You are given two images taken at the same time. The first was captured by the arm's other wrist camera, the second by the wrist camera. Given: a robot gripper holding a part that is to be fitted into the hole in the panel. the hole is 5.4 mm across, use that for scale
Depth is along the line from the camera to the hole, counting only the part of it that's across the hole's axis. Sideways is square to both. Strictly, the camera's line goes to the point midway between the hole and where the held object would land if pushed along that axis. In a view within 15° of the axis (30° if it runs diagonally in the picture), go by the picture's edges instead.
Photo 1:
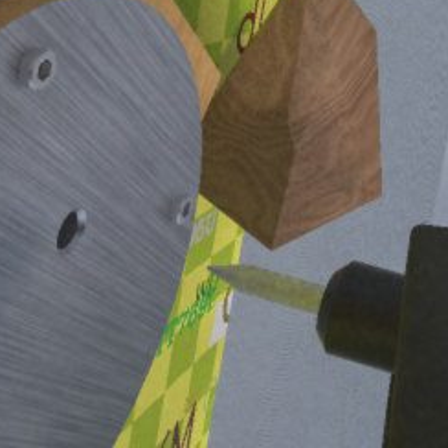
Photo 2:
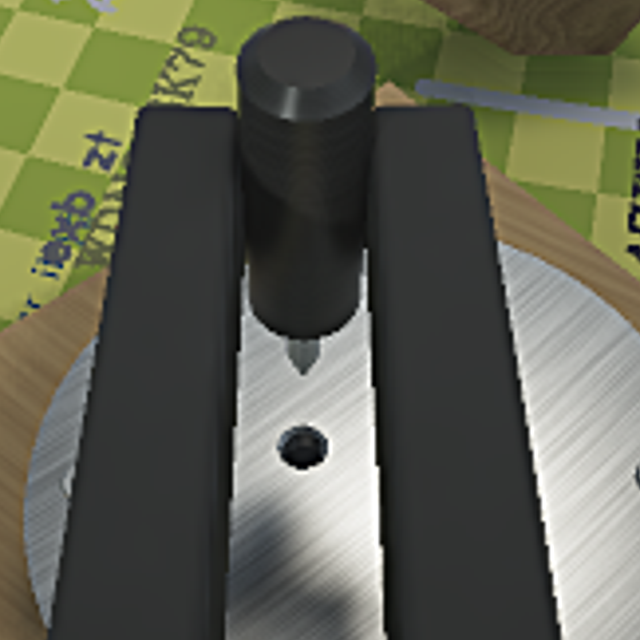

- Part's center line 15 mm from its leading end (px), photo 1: (307, 296)
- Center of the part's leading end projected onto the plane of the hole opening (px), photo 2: (303, 442)
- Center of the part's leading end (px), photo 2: (303, 374)
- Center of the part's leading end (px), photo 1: (207, 267)
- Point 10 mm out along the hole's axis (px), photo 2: (302, 416)
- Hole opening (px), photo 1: (71, 231)
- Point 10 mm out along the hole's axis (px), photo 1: (134, 249)
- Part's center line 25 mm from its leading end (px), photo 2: (304, 269)
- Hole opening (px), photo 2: (303, 447)
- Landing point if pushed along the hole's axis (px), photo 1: (74, 229)
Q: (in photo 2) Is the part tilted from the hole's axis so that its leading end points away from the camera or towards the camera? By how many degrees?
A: 0 degrees
